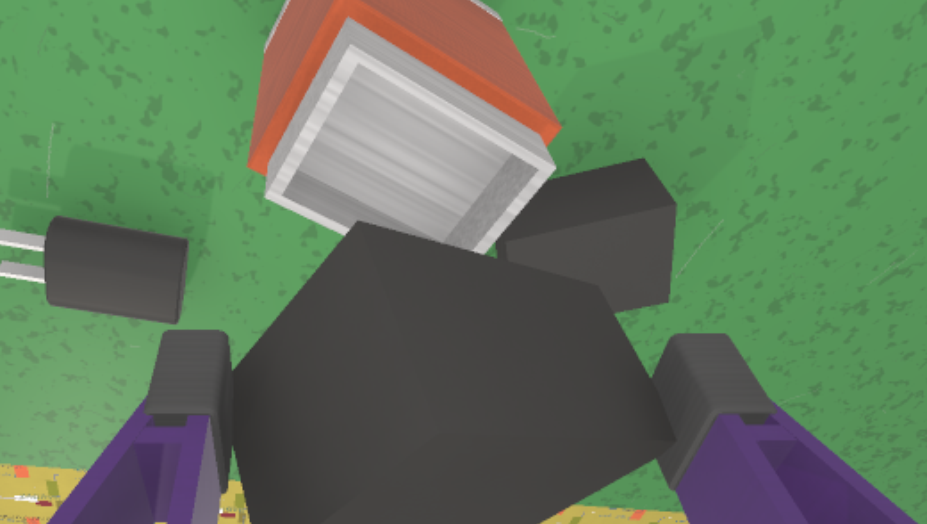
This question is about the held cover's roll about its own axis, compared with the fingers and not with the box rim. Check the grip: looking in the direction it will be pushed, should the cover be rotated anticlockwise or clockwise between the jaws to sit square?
It should be rotated anticlockwise between the jaws.
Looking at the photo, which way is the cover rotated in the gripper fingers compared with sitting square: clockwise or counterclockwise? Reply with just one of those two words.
clockwise
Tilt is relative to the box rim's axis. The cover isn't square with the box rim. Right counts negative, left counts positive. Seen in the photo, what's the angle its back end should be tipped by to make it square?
10.7°
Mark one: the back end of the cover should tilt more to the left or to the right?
left
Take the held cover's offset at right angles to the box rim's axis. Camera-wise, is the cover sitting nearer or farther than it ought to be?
farther
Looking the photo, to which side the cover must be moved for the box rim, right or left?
Right
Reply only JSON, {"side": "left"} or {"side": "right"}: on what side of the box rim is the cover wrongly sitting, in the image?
{"side": "left"}
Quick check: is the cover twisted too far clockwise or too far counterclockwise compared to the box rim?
clockwise
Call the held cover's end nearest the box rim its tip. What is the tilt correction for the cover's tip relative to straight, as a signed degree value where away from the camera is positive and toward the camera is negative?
+19.4°
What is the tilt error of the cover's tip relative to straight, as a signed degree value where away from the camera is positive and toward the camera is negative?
-19.4°
